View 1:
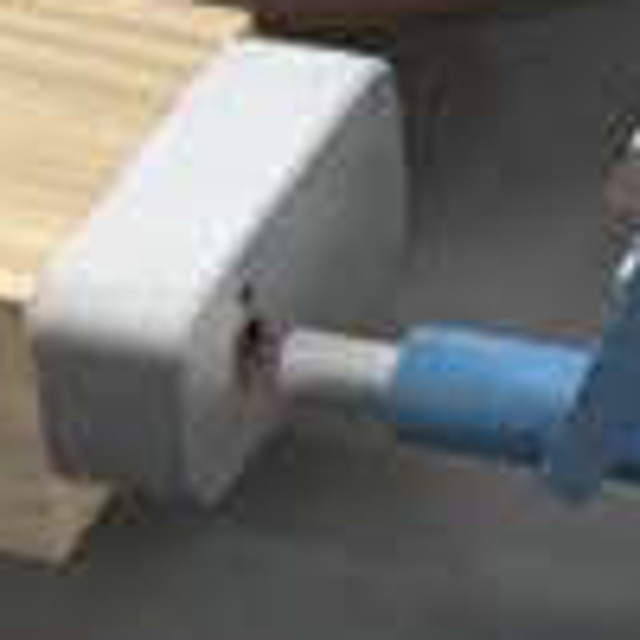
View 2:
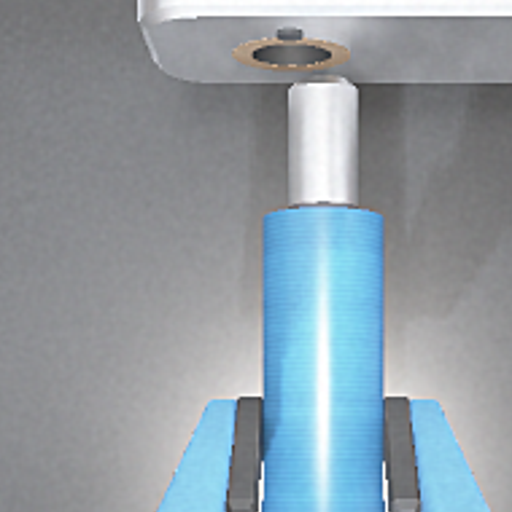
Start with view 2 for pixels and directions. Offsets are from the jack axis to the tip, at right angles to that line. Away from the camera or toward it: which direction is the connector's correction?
Toward the camera.

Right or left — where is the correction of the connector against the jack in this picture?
Left
